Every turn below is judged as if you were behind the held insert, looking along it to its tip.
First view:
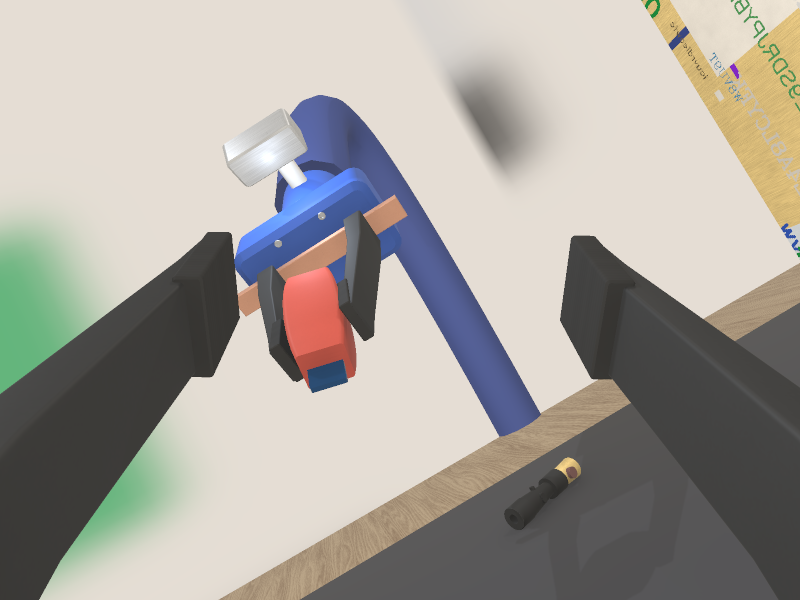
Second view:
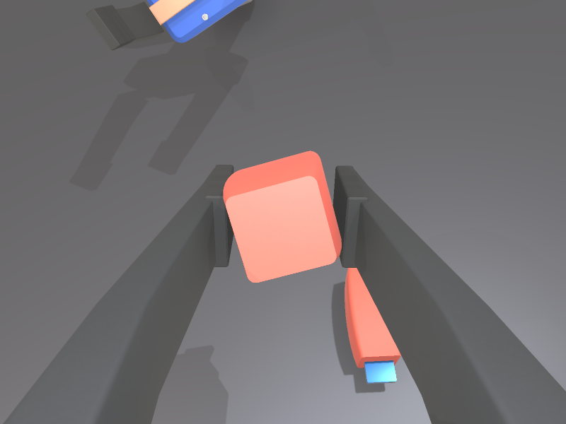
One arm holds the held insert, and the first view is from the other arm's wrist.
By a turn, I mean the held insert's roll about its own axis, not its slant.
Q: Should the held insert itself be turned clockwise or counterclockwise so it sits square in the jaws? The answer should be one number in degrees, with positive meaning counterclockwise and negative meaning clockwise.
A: -16
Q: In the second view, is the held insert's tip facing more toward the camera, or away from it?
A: away
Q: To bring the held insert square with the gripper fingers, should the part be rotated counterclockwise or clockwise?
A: clockwise
